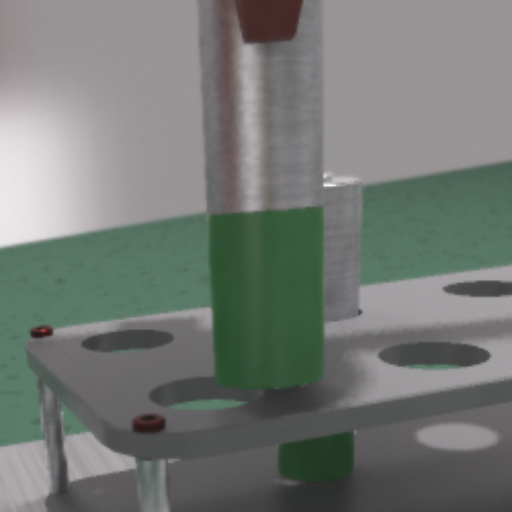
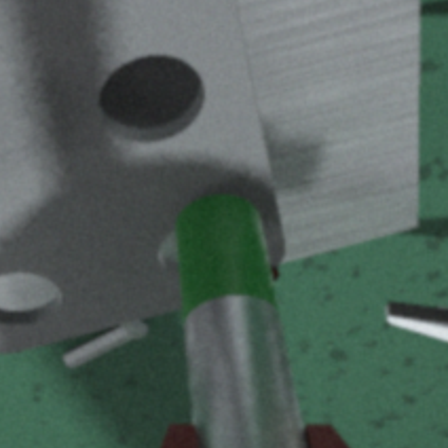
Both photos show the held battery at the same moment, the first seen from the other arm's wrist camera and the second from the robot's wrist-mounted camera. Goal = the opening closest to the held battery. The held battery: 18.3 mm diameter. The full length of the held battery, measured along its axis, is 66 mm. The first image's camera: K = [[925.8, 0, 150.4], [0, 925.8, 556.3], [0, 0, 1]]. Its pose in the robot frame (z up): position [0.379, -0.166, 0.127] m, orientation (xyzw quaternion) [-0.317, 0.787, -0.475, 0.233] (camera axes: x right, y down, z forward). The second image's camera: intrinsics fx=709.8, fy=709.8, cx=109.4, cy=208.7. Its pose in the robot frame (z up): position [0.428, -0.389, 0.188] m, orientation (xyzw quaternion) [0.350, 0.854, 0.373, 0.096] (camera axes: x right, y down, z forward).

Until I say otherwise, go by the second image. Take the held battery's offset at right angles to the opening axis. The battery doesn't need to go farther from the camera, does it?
Yes, it does.
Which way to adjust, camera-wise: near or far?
Far.
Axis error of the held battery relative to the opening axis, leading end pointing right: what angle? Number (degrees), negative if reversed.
5
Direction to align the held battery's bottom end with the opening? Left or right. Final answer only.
left
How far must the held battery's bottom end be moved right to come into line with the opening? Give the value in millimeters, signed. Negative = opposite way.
-4.8
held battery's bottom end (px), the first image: (269, 380)
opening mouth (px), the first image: (206, 392)
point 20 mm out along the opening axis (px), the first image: (201, 271)
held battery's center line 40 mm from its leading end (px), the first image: (262, 117)
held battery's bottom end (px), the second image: (217, 223)
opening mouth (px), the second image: (201, 249)
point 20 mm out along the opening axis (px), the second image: (219, 320)
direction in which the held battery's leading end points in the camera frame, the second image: [0.00, -0.71, 0.70]
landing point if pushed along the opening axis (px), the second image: (215, 217)
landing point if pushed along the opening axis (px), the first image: (269, 391)
